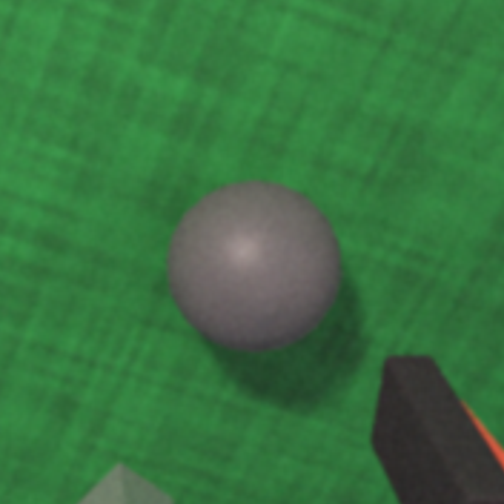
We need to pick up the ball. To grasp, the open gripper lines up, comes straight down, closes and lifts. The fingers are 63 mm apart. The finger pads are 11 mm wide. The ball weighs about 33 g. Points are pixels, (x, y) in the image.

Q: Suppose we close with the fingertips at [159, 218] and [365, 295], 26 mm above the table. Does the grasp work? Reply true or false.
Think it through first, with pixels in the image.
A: Way in: clear.
The fingers overlap it by 21 mm from their tips.
Width at the pads: 46 mm
Once gripped, the pads press on it about 10° from head-on.
Weight: about 33 g
Center of mass: [252, 266], 5 mm horizontally from the middle of where it's gripped
The pads can hold that.
Answer: true
